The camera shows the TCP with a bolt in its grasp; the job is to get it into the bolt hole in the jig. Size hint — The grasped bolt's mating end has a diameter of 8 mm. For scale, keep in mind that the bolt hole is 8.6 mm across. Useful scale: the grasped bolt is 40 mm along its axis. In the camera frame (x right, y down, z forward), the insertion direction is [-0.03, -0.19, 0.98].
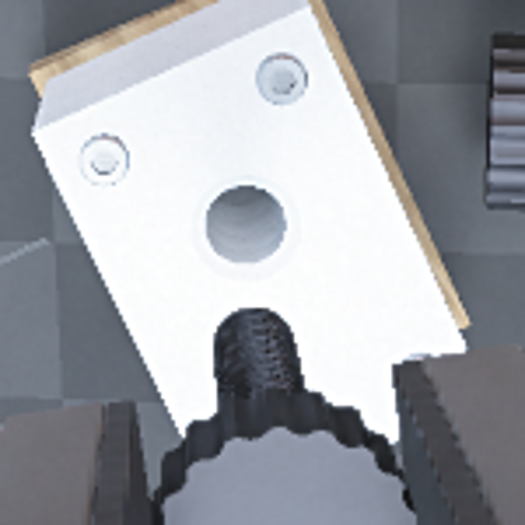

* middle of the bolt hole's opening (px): (246, 229)
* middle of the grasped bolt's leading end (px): (253, 344)
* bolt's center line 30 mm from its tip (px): (277, 490)
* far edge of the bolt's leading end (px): (259, 383)
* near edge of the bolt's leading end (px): (248, 305)
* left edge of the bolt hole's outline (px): (204, 234)
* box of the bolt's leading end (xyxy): [211, 304, 295, 383]
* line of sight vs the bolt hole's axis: 17.2 degrees
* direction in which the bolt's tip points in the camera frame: [-0.04, -0.20, 0.98]
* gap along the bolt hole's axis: 21.7 mm
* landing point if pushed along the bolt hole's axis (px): (243, 269)
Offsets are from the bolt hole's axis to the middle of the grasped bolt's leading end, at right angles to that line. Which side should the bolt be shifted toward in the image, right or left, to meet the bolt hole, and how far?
Right, 0.8 mm
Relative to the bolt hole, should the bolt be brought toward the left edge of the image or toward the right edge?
It should be brought toward the right edge.
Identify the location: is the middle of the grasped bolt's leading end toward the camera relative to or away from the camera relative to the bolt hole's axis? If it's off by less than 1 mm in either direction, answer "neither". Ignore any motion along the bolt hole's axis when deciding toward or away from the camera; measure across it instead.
away
